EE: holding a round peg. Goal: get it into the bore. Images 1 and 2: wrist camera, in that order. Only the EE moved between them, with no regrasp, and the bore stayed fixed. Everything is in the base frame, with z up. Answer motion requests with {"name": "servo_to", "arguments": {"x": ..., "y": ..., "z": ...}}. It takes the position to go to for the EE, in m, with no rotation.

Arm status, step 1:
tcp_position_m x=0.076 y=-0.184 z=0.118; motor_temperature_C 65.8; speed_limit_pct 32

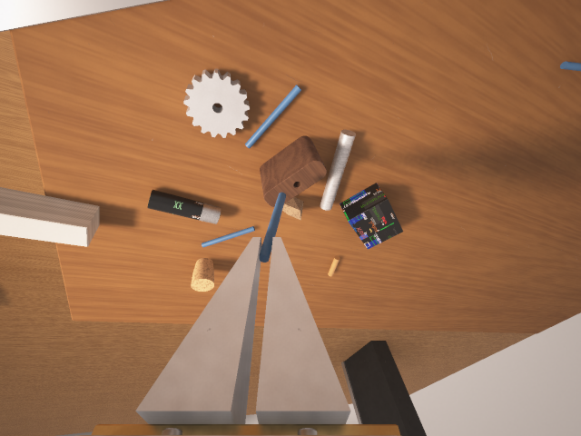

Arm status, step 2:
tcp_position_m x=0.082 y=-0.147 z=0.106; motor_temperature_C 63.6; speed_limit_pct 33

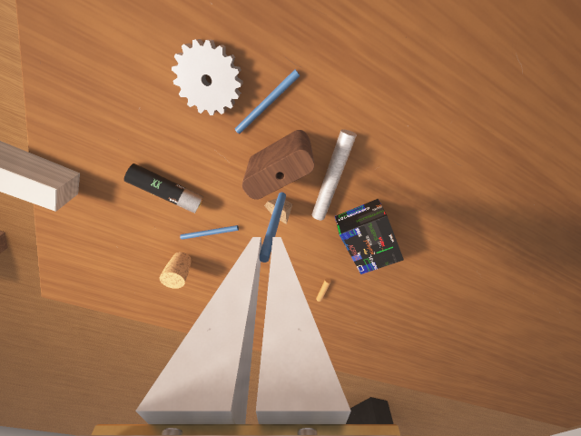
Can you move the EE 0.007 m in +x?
{"name": "servo_to", "arguments": {"x": 0.089, "y": -0.147, "z": 0.106}}

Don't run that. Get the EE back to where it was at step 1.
{"name": "servo_to", "arguments": {"x": 0.076, "y": -0.184, "z": 0.118}}

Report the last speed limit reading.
33%
